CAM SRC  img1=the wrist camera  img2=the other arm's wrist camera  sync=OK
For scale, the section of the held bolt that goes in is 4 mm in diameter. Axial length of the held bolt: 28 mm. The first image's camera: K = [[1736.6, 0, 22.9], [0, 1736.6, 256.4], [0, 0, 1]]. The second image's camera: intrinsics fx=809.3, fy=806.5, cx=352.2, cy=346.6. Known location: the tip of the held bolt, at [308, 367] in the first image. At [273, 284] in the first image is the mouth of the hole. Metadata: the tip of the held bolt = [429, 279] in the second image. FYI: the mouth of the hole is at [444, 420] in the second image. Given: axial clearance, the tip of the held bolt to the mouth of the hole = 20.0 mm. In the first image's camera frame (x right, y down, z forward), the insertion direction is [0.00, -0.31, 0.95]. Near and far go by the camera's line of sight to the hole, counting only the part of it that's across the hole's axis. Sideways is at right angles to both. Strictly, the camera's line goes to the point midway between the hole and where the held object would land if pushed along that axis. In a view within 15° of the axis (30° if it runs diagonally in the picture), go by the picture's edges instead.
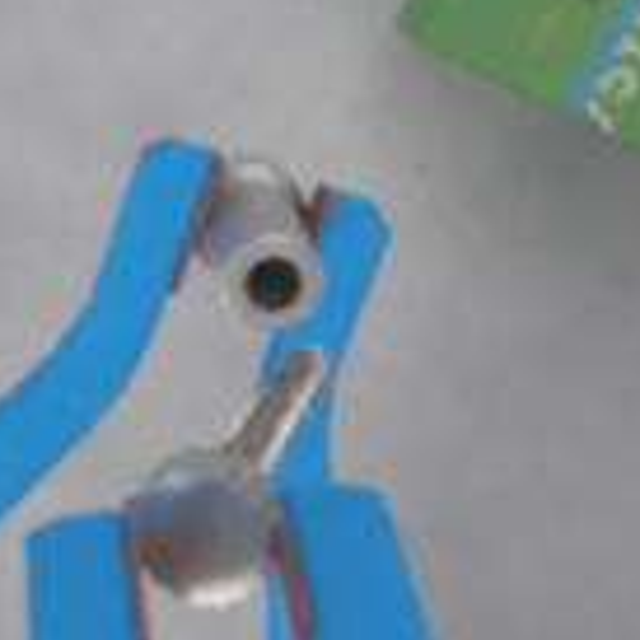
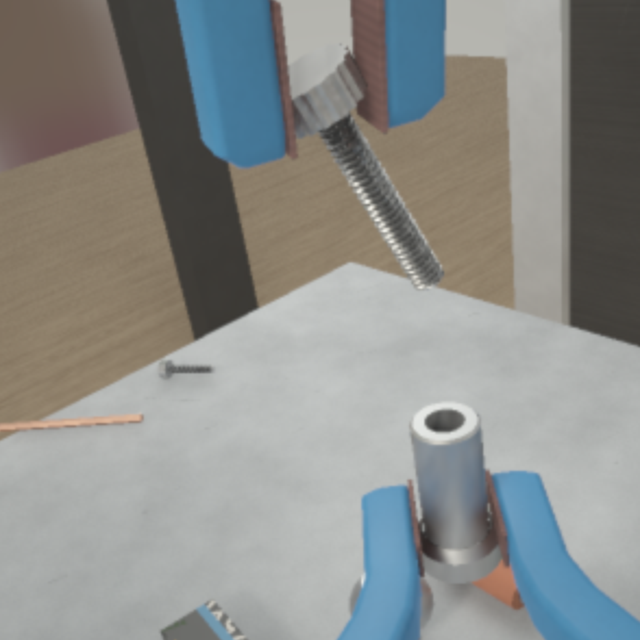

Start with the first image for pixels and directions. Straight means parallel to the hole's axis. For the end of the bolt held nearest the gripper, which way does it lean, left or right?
left
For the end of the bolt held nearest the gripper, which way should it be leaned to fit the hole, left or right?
right
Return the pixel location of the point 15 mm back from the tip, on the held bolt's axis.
[253, 451]
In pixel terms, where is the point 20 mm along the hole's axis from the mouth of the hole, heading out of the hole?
[307, 367]
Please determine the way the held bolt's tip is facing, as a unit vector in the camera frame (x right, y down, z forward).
[0.40, -0.34, 0.85]
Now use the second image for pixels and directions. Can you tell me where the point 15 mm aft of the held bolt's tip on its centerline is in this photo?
[367, 178]
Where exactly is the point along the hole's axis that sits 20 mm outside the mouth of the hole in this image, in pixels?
[429, 279]
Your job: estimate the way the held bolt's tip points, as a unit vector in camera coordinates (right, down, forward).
[0.48, 0.65, 0.58]
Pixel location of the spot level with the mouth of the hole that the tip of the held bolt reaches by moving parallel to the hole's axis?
[444, 420]
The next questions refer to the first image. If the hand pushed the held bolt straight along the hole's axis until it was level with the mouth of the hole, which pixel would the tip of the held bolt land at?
[274, 284]
